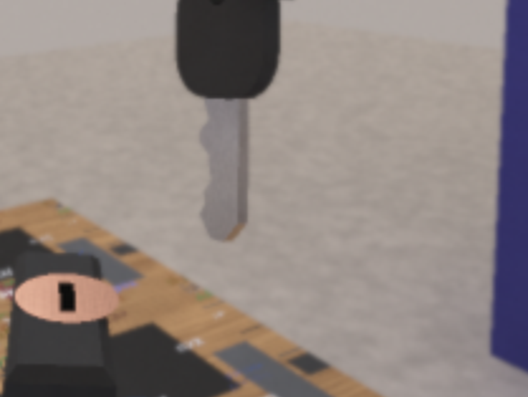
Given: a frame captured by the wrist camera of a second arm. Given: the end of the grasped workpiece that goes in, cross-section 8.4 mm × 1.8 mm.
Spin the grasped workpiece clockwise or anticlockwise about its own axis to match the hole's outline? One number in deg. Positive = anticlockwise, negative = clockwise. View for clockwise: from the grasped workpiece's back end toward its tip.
-28

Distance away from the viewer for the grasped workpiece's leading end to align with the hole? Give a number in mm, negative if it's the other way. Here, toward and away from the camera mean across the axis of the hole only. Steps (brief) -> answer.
Tip at [221, 239], hole at [67, 296]
Gap along the axis ≈ 8.2 mm
Pushed straight in, it lands at [217, 295]
Its miss has a component of 15.7 px away from the viewer
Scale that way ≈ 3.24 px/mm
Offset = 15.7 / 3.24 = 4.8 mm
Answer: -4.8

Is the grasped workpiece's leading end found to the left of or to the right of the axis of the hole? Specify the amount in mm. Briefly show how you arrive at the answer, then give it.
Tip at [221, 239], hole at [67, 296]
Gap along the axis ≈ 8.2 mm
Pushed straight in, it lands at [217, 295]
Its miss has a component of 150.5 px to the right
Scale that way ≈ 7.23 px/mm
Offset = 150.5 / 7.23 = 20.8 mm
Answer: 20.8 mm right

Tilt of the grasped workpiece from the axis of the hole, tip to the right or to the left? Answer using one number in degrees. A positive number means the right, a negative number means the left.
2

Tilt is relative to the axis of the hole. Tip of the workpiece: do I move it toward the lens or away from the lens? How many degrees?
Away from the lens, 10°

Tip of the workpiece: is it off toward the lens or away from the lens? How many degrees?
Toward the lens, 10°
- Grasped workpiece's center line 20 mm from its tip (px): [223, 96]
